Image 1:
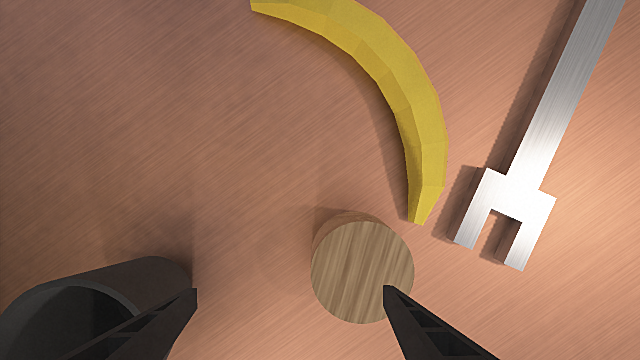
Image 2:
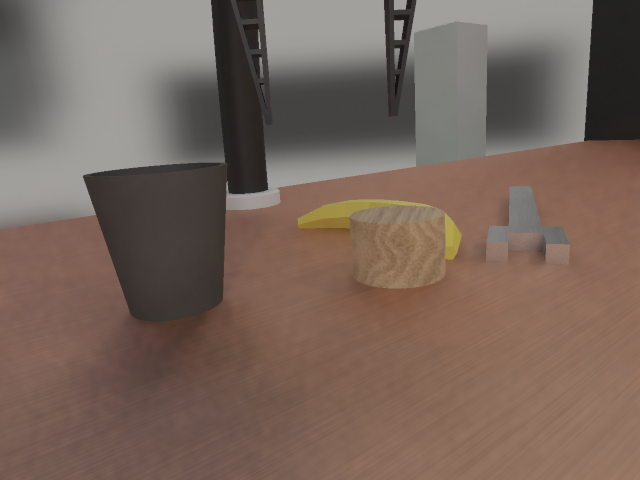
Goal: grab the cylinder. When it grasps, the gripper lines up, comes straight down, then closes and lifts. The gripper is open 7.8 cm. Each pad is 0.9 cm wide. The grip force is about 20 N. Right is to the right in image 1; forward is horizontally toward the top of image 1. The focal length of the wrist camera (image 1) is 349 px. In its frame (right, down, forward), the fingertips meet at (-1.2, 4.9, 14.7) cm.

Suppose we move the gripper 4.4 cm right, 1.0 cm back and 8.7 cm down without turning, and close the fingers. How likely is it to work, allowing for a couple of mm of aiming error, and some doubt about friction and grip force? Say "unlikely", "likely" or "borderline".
likely
